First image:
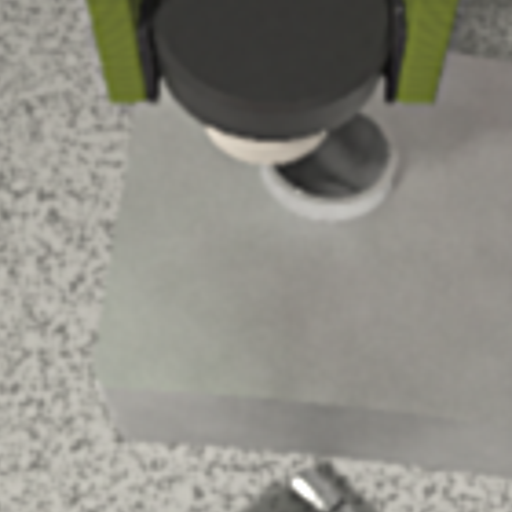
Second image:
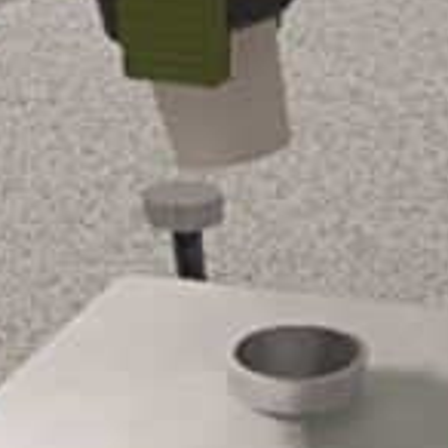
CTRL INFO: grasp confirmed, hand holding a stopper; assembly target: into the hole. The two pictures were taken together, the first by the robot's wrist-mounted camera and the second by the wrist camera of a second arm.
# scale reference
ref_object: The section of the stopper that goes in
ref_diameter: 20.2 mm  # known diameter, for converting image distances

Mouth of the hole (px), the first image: [329, 150]
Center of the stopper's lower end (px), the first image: [266, 108]
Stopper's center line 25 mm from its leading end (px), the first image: [273, 22]
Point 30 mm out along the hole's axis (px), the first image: [343, 43]
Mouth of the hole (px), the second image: [296, 350]
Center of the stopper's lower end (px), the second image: [234, 149]
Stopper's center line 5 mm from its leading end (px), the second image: [225, 114]
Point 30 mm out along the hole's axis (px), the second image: [288, 155]
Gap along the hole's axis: 27 mm
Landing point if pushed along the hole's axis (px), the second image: [246, 318]
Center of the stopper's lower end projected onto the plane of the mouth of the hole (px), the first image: [264, 200]
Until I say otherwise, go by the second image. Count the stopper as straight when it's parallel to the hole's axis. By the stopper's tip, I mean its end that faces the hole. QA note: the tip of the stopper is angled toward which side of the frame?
Right
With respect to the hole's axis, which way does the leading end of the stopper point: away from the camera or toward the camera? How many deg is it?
Toward, 1.3°
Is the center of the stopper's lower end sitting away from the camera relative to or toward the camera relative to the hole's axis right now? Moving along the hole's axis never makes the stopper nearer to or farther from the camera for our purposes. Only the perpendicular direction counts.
Away
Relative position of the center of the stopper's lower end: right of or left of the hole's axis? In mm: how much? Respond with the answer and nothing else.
Left, 8 mm
